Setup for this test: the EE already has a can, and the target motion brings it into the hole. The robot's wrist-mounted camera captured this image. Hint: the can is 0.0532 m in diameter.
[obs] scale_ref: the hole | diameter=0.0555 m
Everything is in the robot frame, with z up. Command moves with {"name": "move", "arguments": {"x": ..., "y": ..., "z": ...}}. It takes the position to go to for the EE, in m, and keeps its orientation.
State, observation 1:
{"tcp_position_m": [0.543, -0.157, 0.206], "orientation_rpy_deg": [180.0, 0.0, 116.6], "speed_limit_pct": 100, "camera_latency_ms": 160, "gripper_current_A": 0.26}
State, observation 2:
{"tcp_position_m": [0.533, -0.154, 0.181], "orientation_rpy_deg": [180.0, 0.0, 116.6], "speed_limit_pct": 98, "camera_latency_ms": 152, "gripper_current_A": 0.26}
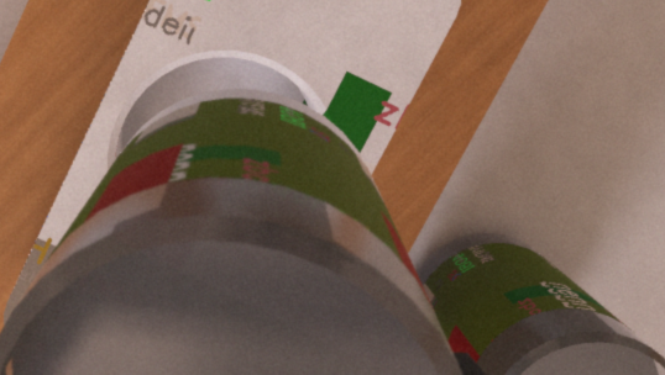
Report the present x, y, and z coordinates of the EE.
[0.533, -0.154, 0.181]

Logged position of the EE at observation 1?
[0.543, -0.157, 0.206]
